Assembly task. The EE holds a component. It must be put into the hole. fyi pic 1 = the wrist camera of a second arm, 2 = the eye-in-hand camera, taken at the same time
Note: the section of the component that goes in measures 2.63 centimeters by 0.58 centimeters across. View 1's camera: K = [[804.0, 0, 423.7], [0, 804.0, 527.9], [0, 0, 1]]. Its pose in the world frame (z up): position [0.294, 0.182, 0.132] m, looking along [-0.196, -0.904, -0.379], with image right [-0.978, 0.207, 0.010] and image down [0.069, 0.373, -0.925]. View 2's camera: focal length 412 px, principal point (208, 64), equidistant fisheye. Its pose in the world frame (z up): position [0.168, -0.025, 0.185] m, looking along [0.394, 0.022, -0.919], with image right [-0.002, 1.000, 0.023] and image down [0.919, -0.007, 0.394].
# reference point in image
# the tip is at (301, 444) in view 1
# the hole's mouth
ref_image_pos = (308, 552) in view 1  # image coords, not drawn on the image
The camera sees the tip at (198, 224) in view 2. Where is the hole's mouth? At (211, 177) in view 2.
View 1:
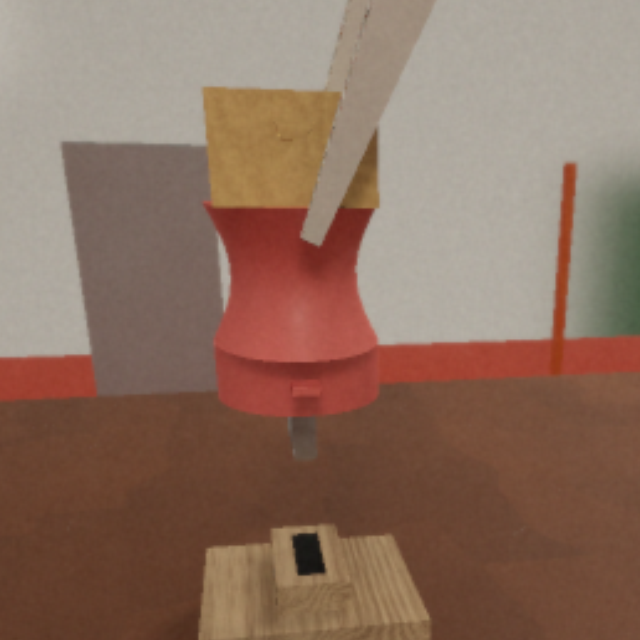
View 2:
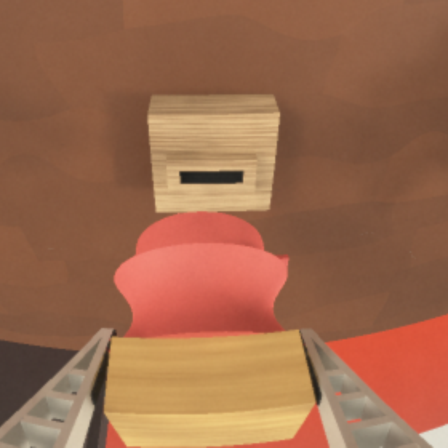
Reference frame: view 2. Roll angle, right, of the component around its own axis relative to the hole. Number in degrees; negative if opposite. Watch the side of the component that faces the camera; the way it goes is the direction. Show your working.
Across its tip, its midline runs from (165, 224) to (231, 222)
Matched to the hole, that would run from (165, 224) to (231, 222)
So it's rolled about 0°
=> 0
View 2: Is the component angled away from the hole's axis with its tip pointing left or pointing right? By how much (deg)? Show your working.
Tip at (198, 224)
50 mm back along its center line: (204, 337)
If it were straight, that would be at (199, 337)
The difference has a component of 4.9 px right
At about 3.39 px/mm, that's 4.9 / 3.39 = 1.4 mm
Its rear end leans asin(1.4 / 50) = 2° that way, so its tip points left
=> 2° left
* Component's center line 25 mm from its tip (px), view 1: (297, 350)
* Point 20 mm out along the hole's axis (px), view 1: (304, 483)
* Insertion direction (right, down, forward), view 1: [-0.01, 0.93, 0.38]
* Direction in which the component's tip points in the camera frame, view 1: [-0.02, 0.91, 0.41]
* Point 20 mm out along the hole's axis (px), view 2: (213, 208)
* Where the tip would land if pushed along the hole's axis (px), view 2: (198, 177)
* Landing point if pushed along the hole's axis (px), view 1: (306, 544)
